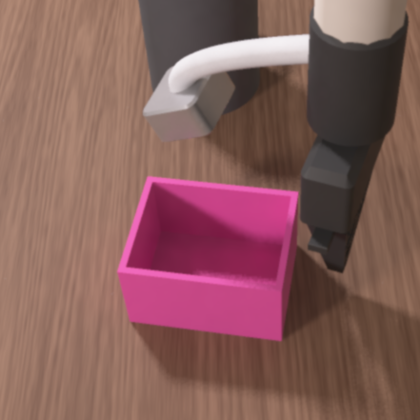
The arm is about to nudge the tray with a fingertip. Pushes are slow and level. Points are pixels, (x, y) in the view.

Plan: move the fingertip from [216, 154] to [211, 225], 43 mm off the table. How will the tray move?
It slides along with almost no turn.
